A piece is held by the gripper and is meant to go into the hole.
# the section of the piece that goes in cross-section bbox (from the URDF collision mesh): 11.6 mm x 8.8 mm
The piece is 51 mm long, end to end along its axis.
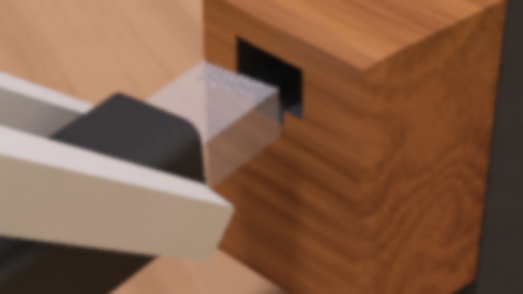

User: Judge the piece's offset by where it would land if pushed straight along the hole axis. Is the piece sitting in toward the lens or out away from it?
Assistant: out

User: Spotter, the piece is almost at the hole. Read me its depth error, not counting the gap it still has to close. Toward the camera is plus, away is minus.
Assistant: -0.7 mm

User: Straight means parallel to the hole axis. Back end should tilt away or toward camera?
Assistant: away

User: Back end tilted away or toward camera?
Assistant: toward

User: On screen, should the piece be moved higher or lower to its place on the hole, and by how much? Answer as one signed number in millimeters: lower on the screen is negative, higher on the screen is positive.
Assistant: +0.8 mm

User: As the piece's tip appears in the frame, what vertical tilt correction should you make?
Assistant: Tip tilted down
